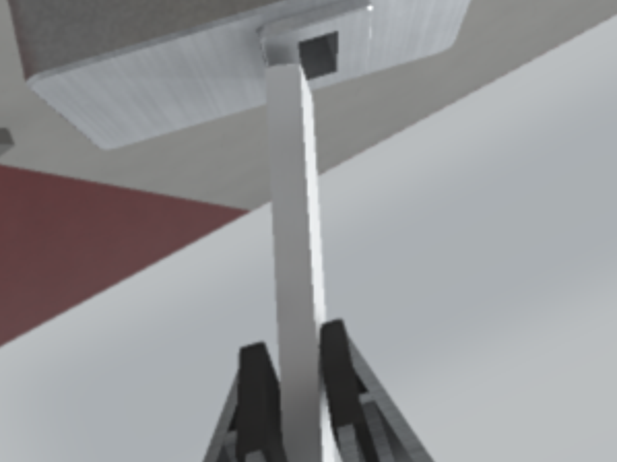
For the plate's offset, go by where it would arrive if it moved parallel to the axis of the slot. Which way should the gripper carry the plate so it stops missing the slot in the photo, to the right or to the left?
It should carry it to the right.

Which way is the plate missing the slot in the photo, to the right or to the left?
It's missing it to the left.

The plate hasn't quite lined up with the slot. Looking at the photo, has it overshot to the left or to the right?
It has overshot to the left.

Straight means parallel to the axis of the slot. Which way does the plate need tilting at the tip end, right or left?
Left

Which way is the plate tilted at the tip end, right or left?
Right

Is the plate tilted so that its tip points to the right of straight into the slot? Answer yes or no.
yes
